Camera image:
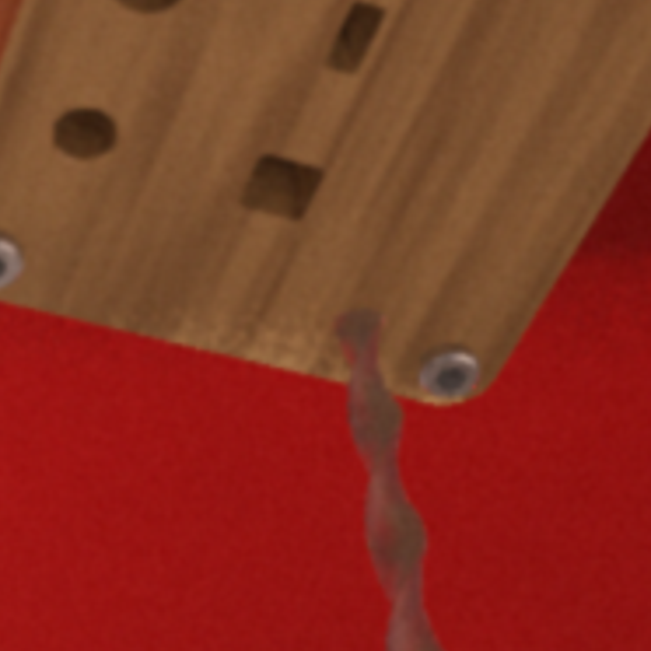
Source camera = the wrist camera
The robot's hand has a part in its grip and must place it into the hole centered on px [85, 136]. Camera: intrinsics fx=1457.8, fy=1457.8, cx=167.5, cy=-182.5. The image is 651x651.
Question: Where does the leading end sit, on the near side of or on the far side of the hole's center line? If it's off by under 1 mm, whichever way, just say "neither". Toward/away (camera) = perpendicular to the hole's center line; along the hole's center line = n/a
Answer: Far side
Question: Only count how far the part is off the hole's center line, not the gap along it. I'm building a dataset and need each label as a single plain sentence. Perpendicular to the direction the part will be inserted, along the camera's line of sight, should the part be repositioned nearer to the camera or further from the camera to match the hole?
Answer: It should be repositioned nearer to the camera.
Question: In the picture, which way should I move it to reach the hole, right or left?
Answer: left
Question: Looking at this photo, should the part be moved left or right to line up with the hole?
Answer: It should be moved left.
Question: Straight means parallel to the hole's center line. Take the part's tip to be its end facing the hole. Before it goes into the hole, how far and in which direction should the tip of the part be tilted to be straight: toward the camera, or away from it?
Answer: 3° toward the camera
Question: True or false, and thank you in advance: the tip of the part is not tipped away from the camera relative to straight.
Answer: False
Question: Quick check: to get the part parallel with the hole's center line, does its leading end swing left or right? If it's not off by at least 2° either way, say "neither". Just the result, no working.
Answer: neither
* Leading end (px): (358, 317)
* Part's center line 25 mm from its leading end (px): (402, 568)
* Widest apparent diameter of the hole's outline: 66 px
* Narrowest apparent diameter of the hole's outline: 52 px
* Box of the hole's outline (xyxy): [52, 109, 118, 162]
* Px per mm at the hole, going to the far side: 8.8
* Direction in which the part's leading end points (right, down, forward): [0.00, -0.40, 0.92]
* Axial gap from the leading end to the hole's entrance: 12.8 mm
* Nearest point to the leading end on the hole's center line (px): (82, 234)
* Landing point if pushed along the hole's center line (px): (338, 216)
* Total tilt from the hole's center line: 3°
